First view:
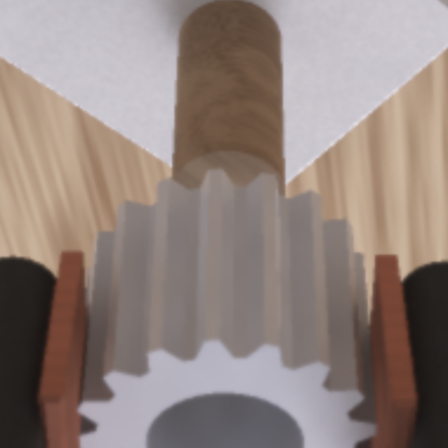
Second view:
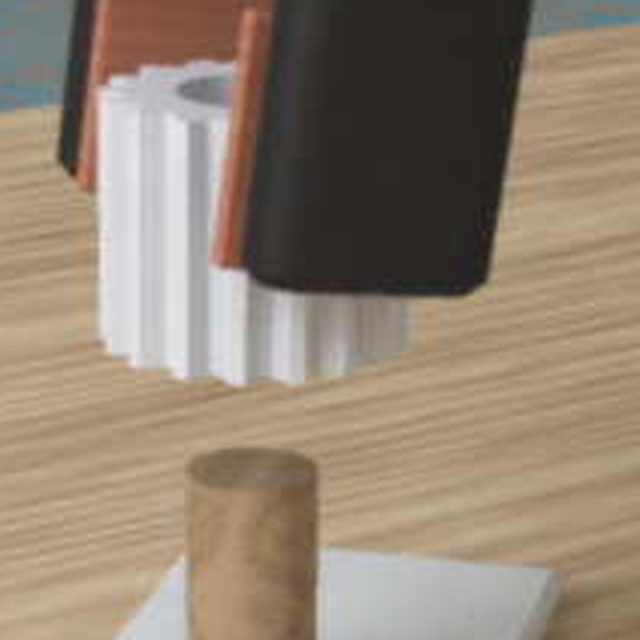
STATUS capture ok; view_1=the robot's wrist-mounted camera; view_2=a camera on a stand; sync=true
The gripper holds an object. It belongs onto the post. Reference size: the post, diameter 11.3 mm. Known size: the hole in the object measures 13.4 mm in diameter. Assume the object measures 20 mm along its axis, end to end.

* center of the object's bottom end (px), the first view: (226, 274)
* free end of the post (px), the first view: (228, 195)
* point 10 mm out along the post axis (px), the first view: (227, 266)
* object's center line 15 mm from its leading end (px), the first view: (225, 395)
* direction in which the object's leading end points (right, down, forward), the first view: [0.01, -0.74, 0.68]
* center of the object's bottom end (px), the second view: (255, 337)
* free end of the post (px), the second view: (252, 468)
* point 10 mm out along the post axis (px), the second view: (252, 353)
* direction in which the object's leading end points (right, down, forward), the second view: [0.00, 0.93, 0.37]
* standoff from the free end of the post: 11.3 mm
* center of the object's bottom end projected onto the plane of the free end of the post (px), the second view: (255, 468)
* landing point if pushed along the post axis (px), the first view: (227, 192)

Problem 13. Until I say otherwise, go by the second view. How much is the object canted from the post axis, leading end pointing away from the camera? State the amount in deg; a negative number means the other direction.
0
